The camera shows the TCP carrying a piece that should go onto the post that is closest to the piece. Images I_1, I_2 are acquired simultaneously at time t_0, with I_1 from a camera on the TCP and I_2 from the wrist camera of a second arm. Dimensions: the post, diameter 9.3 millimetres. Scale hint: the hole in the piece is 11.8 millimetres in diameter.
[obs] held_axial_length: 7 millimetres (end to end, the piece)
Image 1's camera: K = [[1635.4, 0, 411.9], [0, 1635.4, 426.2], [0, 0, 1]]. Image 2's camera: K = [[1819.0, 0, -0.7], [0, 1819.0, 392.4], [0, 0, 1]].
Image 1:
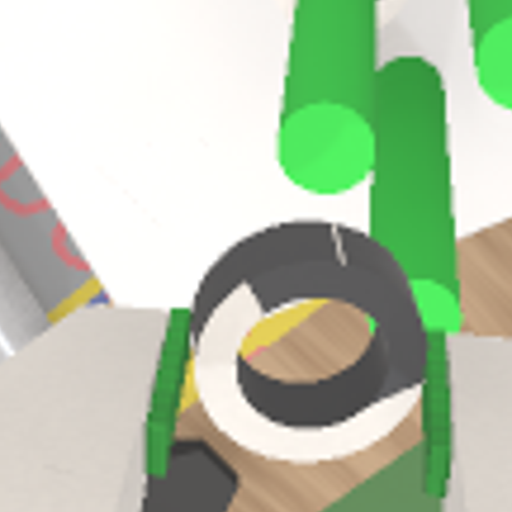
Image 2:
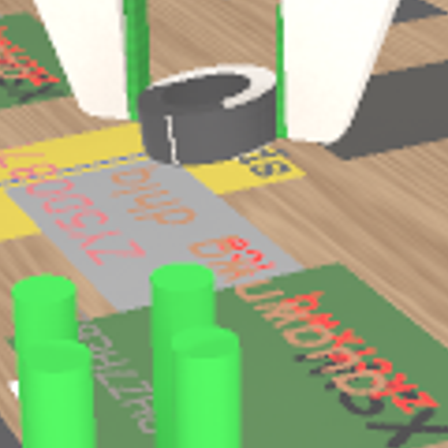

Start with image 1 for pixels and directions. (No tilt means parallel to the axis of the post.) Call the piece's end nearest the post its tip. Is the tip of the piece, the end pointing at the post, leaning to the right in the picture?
No
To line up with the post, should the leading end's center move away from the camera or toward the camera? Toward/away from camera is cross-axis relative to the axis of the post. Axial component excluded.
toward
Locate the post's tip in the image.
(326, 149)
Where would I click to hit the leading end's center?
(303, 320)
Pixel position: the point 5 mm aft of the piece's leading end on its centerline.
(310, 352)
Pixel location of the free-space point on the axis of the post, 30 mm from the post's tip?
(314, 308)
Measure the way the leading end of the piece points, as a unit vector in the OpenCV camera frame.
[-0.16, -0.56, 0.81]
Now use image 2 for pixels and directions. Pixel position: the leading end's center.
(213, 139)
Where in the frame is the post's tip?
(205, 342)
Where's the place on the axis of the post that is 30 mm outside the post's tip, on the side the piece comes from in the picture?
(202, 136)
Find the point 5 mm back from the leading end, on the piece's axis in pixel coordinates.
(207, 103)
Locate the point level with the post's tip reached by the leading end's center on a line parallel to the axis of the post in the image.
(215, 337)
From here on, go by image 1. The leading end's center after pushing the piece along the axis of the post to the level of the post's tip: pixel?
(316, 165)
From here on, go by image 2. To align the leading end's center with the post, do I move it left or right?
left
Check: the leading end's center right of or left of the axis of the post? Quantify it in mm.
right, 1.3 mm
